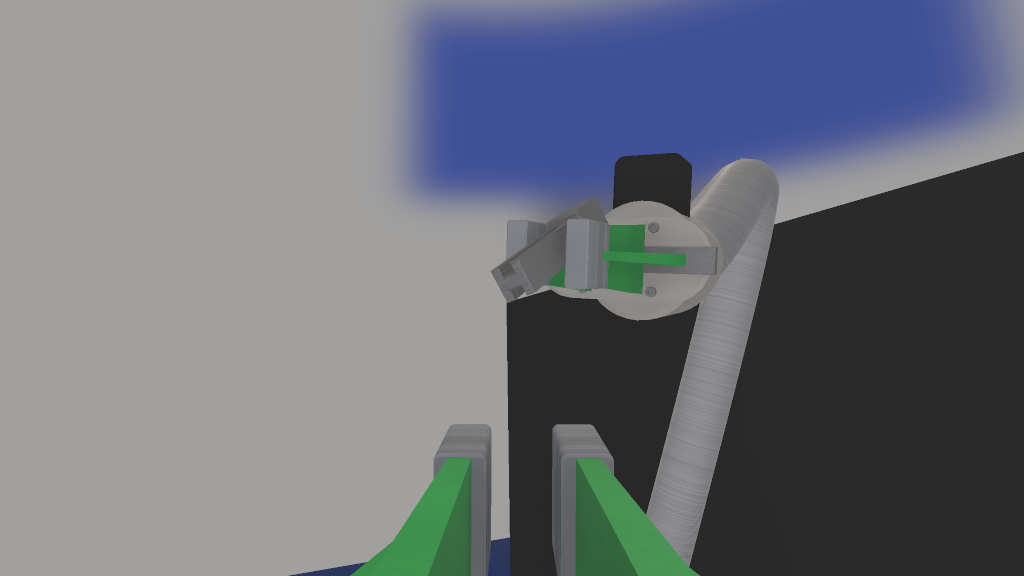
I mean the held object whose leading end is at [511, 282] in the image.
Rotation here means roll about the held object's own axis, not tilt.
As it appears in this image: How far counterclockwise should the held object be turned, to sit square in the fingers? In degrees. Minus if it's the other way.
-22
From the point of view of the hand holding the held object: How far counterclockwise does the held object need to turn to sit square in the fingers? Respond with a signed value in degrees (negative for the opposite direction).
22
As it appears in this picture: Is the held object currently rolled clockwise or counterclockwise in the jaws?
counterclockwise
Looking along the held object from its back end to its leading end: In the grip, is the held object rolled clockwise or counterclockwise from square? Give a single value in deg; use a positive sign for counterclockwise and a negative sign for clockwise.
-22
